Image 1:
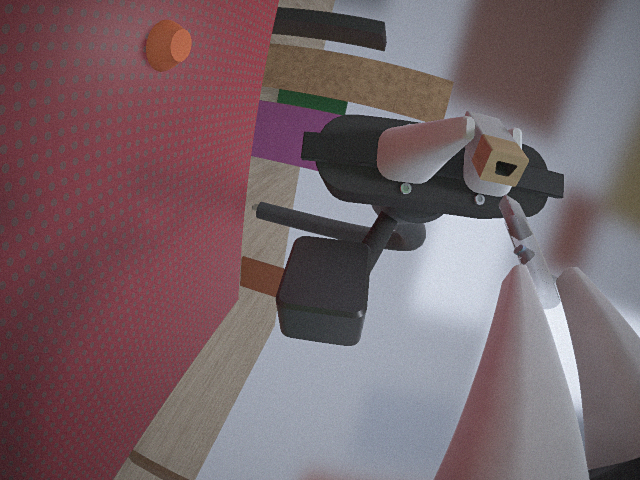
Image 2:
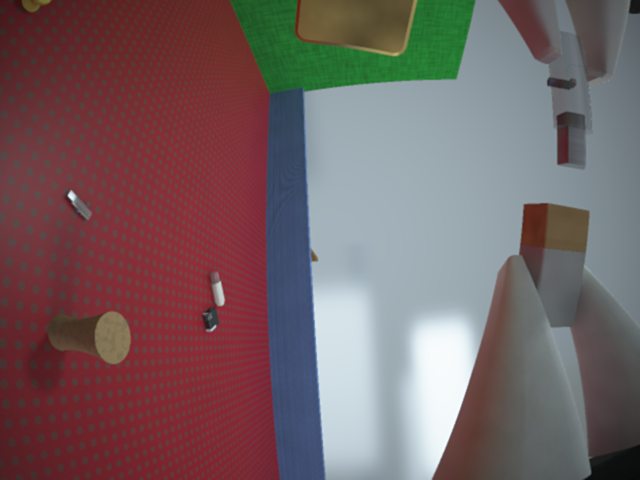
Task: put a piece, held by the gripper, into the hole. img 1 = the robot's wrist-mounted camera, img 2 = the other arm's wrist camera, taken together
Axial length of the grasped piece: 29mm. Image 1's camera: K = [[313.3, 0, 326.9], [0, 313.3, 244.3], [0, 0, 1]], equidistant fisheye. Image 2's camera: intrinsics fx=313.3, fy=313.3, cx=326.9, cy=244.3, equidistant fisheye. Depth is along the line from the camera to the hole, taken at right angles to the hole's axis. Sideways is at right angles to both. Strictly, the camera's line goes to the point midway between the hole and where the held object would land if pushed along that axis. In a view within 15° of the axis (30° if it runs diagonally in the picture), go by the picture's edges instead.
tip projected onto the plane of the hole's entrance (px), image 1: (498, 184)
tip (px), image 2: (573, 166)
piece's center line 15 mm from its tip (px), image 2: (571, 95)
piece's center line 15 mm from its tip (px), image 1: (527, 248)
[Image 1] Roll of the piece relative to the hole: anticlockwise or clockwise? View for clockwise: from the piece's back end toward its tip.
clockwise
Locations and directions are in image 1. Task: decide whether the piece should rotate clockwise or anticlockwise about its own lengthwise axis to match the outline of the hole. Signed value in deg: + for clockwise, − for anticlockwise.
-20
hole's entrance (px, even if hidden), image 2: (556, 207)
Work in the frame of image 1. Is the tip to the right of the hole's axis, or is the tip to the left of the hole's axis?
left
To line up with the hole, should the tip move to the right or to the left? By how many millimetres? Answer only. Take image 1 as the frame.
right, 4 mm
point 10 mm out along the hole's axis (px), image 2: (558, 159)
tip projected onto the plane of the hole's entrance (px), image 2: (572, 207)
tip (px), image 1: (507, 203)
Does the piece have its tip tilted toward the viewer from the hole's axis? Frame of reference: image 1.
yes
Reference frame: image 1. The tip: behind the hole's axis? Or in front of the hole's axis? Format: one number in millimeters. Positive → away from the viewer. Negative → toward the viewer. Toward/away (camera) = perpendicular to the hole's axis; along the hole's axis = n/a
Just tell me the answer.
4
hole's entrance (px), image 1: (504, 169)
